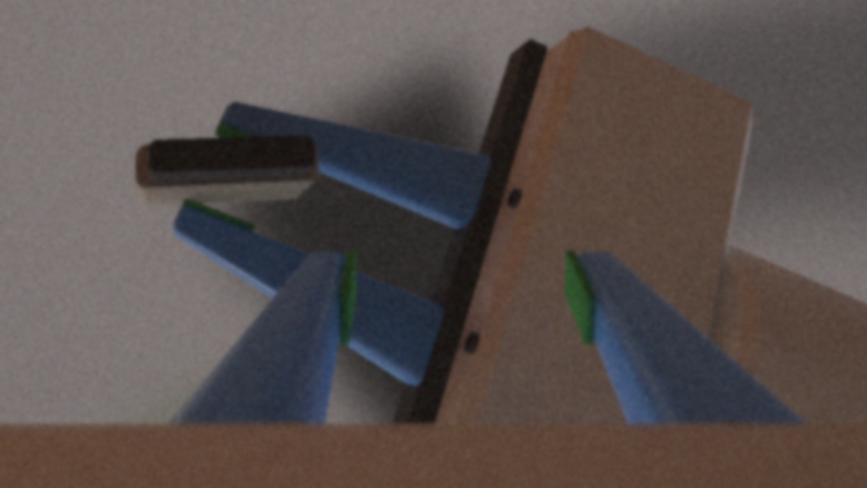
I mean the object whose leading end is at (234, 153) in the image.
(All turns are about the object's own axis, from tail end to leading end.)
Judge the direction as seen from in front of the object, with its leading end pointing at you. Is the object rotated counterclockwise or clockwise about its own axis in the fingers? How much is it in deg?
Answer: 24.9° counterclockwise
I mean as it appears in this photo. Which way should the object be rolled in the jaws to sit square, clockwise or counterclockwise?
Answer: clockwise
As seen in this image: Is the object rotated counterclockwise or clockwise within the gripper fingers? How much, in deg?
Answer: 24.9° counterclockwise
